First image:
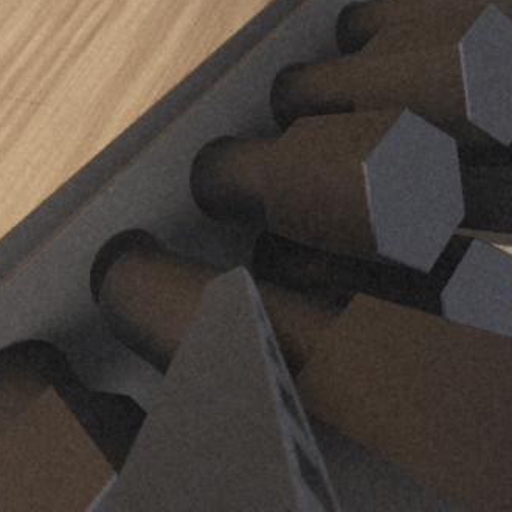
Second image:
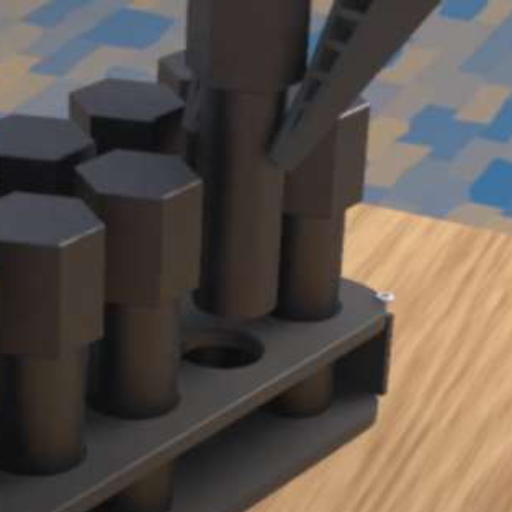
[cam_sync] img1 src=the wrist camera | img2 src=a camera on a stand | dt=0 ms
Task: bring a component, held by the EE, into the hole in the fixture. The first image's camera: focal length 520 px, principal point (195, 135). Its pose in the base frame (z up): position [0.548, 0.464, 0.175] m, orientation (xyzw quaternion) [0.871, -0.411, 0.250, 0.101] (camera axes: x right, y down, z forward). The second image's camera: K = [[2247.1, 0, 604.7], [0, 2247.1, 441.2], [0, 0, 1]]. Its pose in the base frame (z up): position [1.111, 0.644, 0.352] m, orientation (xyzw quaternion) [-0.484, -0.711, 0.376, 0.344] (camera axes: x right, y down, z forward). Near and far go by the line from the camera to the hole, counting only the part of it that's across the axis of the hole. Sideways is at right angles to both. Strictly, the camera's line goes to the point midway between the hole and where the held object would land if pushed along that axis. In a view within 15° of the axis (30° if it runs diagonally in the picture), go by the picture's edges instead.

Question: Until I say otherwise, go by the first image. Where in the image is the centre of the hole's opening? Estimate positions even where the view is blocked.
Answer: (135, 273)
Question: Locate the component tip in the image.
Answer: (145, 294)
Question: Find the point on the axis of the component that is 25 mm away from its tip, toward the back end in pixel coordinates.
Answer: (196, 321)
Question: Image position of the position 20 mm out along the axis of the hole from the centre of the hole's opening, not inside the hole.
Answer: (169, 289)
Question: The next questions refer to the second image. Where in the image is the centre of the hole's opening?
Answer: (220, 348)
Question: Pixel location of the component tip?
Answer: (234, 300)
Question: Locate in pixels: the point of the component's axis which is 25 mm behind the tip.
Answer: (238, 222)
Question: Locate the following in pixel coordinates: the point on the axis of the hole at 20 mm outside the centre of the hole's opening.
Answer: (223, 287)
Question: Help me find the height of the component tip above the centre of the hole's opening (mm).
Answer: 15
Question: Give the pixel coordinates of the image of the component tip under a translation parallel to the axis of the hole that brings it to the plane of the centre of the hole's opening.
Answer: (231, 344)
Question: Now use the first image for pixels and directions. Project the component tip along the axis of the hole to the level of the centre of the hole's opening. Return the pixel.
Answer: (122, 282)
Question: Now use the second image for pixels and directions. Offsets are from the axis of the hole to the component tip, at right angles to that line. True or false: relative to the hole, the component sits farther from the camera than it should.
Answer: True
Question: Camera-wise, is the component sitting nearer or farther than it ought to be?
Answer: farther
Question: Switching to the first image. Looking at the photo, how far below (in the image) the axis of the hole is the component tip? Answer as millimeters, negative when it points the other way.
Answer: 4
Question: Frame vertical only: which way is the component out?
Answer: Toward the bottom
